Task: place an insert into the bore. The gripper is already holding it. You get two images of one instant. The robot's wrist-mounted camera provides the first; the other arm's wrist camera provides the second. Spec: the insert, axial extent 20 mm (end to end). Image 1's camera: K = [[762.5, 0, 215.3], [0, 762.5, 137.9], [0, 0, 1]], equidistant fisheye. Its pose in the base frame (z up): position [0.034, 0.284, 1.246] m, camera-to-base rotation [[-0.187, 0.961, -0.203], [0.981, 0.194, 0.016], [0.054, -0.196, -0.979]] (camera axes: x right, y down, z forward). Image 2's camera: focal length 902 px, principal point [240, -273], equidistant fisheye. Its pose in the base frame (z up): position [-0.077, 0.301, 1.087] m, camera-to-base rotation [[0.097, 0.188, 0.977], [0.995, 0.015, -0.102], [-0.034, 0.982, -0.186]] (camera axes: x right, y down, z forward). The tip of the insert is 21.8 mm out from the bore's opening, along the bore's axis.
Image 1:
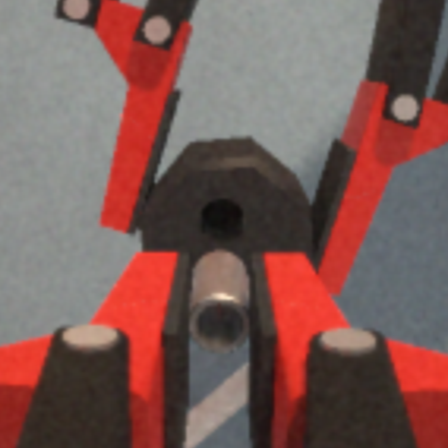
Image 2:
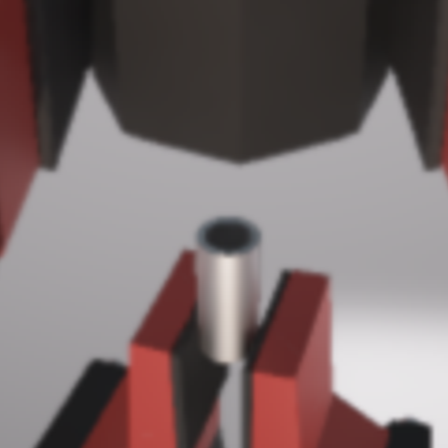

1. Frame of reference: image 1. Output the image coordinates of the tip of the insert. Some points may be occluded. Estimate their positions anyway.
[220, 276]

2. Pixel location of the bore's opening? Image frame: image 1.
[222, 221]

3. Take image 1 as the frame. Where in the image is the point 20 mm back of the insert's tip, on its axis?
[219, 324]

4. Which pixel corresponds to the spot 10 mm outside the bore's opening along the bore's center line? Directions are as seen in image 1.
[222, 235]

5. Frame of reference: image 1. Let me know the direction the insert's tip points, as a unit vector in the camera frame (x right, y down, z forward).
[0.01, -0.13, 0.99]

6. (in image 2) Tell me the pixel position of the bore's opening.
[220, 107]

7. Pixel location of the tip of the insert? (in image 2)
[228, 236]

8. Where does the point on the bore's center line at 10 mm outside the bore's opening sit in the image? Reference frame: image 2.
[220, 178]

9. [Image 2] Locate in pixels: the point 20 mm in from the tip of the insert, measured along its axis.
[229, 341]

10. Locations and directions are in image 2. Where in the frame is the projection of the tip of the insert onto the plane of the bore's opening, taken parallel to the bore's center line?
[227, 91]

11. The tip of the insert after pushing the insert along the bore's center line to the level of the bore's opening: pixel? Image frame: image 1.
[220, 239]

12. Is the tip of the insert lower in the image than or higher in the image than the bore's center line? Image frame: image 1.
lower

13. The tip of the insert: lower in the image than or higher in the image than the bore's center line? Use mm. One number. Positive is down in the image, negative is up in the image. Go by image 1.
+3

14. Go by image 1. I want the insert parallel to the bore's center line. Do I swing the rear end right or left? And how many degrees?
0°

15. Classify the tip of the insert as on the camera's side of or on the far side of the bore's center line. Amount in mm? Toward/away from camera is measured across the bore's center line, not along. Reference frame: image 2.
far side, 3 mm

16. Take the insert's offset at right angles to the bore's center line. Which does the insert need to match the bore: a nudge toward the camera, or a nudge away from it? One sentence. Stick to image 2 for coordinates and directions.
It needs a nudge toward the camera.
